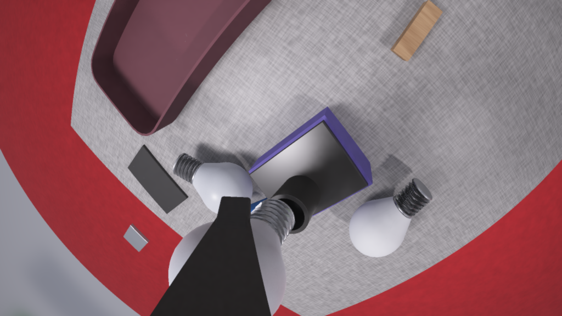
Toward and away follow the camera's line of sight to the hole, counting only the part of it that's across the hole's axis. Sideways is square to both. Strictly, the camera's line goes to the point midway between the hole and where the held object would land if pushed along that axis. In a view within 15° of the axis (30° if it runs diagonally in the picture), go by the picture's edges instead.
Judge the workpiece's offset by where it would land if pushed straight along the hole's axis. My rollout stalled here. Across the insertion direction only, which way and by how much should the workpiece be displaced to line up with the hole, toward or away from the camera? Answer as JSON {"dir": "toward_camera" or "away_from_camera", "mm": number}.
{"dir": "away_from_camera", "mm": 9.1}
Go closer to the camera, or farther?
Farther.
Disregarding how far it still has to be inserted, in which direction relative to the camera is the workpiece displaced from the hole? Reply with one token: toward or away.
toward
